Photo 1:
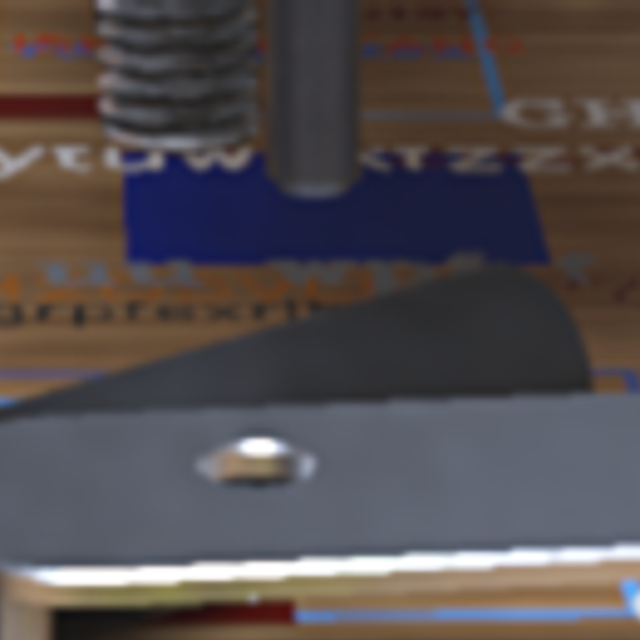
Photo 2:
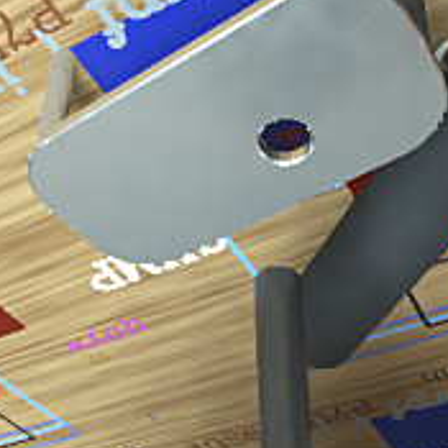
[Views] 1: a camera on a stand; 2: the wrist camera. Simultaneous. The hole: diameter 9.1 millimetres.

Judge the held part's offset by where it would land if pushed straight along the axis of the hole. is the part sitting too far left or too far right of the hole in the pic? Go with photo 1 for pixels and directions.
too far right
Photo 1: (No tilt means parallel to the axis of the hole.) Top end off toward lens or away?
away
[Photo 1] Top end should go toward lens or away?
toward
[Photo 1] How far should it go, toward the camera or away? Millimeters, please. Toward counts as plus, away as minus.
+7.0 mm
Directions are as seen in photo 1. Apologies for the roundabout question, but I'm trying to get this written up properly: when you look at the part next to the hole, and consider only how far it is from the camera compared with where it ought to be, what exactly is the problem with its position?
It's too far from the camera
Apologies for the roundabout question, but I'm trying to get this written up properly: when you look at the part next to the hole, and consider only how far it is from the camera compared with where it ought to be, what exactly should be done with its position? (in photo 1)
Move it closer to the camera
